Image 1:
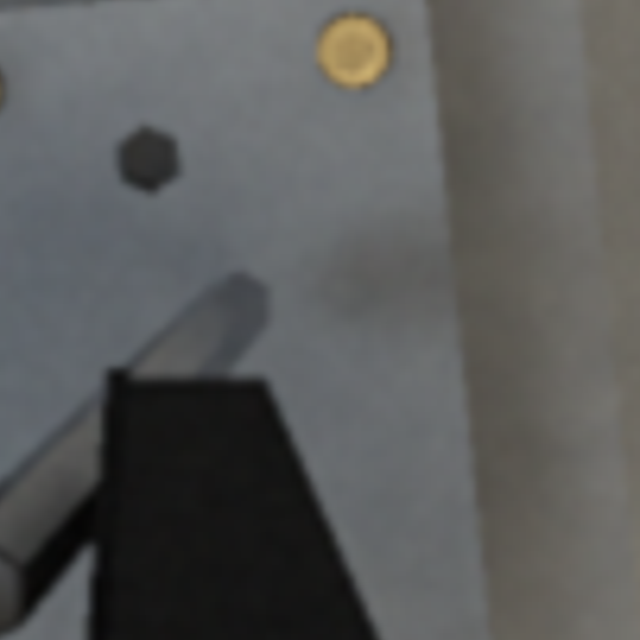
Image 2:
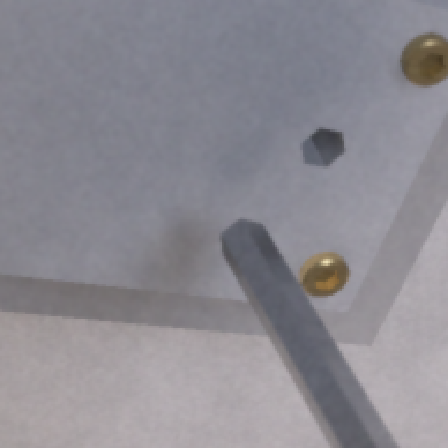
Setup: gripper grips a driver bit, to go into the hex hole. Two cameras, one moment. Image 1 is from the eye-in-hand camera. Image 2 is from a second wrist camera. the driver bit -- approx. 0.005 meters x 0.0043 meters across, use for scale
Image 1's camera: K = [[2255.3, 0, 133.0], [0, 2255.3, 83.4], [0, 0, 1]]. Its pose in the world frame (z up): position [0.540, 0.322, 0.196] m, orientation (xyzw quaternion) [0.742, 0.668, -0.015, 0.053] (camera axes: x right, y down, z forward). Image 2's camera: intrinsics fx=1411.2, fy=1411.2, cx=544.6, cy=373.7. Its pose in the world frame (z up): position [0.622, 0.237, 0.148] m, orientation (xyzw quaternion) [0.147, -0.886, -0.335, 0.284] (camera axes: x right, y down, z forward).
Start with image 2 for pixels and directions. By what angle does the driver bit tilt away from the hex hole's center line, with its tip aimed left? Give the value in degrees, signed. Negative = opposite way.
4
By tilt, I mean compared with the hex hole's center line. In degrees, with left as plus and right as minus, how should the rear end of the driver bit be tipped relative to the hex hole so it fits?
+4°
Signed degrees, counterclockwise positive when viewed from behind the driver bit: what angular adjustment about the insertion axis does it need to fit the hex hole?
+7
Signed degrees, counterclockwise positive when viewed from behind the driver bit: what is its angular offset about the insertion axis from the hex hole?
-7
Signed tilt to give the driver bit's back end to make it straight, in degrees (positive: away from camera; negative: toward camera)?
+5°
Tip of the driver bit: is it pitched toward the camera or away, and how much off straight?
Away, 5°
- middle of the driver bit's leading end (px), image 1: x=239, y=303
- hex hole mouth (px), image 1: x=148, y=159
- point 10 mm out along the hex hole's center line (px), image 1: x=136, y=173
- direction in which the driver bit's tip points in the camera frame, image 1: [0.20, -0.07, 0.98]
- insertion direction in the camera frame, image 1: [0.09, -0.06, 0.99]
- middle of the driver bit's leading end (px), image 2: x=241, y=237
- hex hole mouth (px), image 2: x=323, y=147
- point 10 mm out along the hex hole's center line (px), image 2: x=354, y=205
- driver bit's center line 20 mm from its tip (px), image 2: x=310, y=355
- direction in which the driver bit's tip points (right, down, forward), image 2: [-0.45, -0.59, 0.67]
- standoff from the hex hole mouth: 9 mm
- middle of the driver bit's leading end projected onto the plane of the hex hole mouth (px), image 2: x=216, y=180
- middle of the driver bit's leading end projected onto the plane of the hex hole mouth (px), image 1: x=245, y=283
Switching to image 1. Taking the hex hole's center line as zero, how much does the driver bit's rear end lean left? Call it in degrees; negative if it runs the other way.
6
